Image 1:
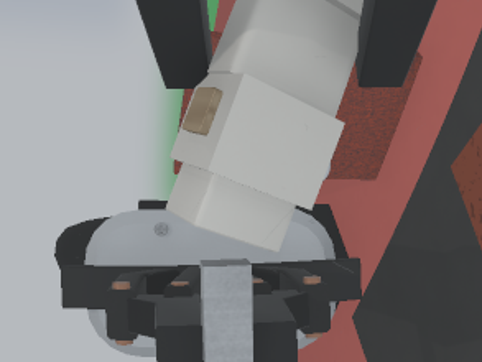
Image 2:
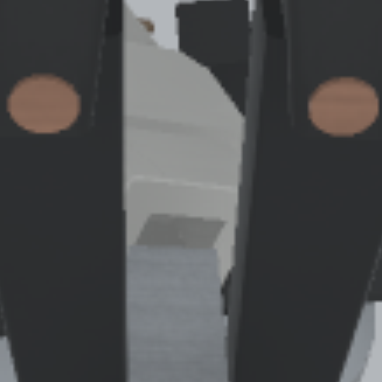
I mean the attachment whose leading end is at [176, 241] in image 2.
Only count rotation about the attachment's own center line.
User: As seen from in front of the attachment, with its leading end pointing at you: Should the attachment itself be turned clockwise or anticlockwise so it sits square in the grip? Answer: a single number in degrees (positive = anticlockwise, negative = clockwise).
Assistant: 32
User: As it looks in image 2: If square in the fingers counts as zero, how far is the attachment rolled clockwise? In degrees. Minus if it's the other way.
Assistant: 32
